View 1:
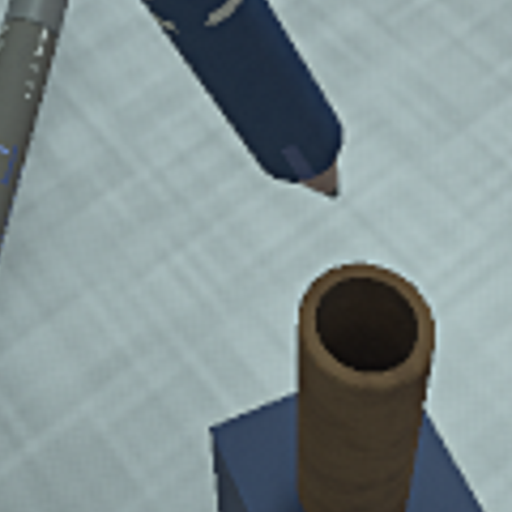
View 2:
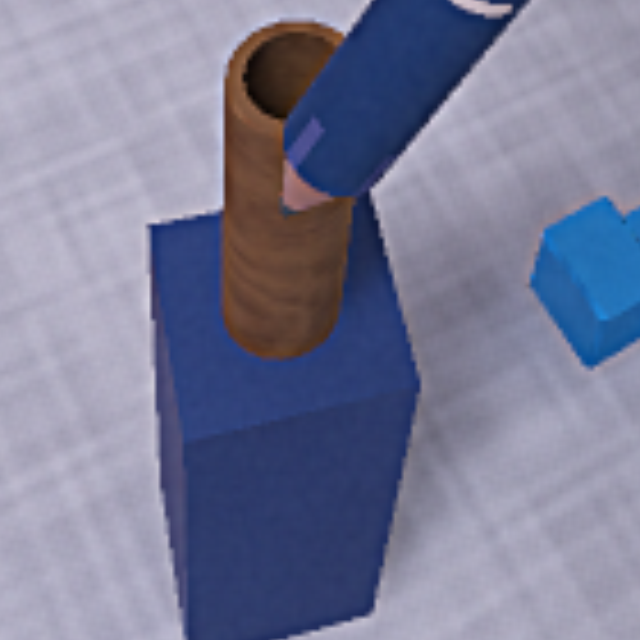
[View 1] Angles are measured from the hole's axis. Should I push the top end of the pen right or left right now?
Right
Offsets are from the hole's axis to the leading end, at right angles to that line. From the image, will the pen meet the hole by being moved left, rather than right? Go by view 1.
No
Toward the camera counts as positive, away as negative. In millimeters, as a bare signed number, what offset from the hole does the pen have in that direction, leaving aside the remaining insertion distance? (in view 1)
-15.5
